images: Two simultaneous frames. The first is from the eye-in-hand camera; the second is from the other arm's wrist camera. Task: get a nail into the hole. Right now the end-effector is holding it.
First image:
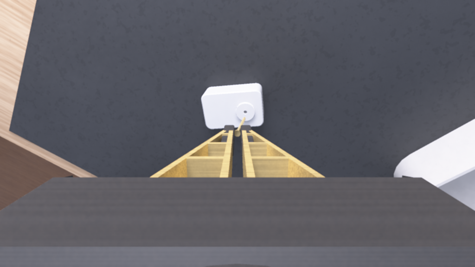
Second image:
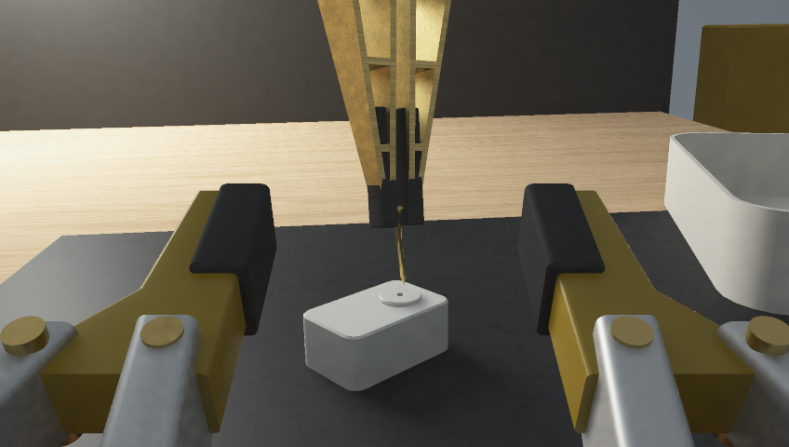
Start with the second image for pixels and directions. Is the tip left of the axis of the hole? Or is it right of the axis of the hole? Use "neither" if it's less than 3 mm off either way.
neither
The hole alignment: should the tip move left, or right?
left
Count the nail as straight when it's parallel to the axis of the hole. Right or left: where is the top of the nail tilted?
left
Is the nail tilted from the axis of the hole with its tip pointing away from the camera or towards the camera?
away
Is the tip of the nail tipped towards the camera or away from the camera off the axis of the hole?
away
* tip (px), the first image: [245, 116]
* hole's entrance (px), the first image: [245, 112]
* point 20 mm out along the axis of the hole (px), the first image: [243, 122]
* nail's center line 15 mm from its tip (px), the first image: [241, 124]
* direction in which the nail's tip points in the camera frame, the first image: [0.21, -0.44, 0.87]
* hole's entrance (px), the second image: [400, 294]
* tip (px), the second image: [404, 284]
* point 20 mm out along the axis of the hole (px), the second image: [399, 241]
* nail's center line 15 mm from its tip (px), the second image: [400, 246]
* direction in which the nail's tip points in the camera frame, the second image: [0.10, 0.94, 0.34]
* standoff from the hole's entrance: 4.3 mm
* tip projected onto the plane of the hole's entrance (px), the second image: [404, 296]
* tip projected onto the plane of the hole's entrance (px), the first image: [245, 114]
